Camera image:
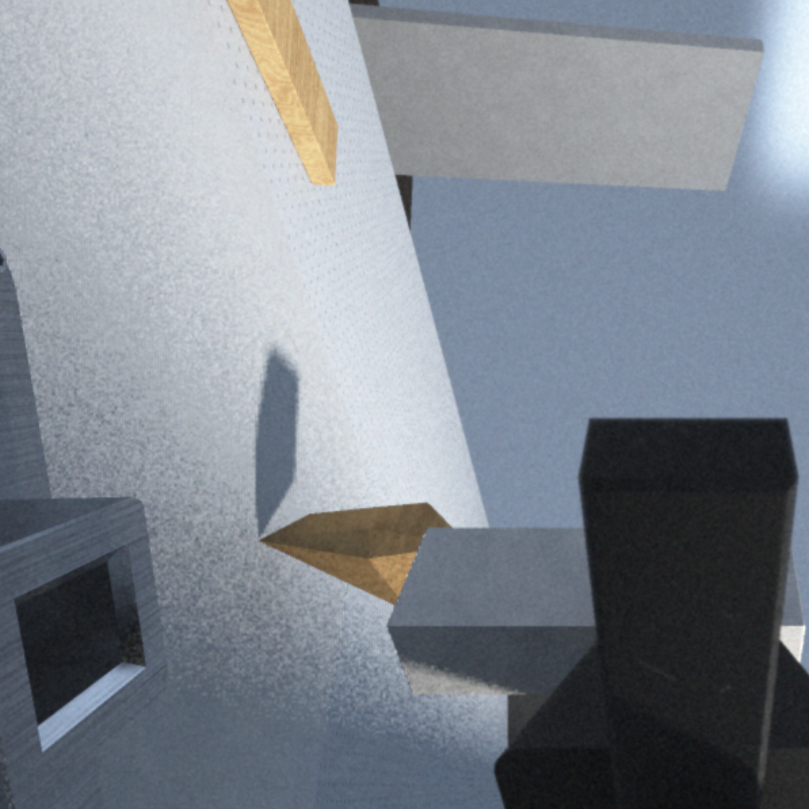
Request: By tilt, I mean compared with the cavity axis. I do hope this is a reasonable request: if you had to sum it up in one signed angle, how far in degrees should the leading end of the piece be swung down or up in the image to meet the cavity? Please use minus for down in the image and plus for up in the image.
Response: -3°

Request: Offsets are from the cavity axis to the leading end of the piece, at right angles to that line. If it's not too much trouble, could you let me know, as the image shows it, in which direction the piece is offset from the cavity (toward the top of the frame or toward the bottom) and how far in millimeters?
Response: Toward the top of the frame, 1.7 mm

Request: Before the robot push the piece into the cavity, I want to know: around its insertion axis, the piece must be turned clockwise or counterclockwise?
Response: Clockwise

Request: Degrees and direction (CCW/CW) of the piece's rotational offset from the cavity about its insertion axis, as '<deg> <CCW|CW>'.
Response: 27 CCW

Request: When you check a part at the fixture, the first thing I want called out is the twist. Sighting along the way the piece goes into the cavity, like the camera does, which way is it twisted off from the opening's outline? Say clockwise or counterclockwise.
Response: counterclockwise

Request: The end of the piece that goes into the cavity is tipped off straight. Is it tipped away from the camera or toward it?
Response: away

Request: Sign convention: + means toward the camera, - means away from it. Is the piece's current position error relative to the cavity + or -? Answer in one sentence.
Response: The error is -.

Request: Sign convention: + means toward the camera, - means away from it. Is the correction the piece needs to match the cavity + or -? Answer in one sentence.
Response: The correction is +.
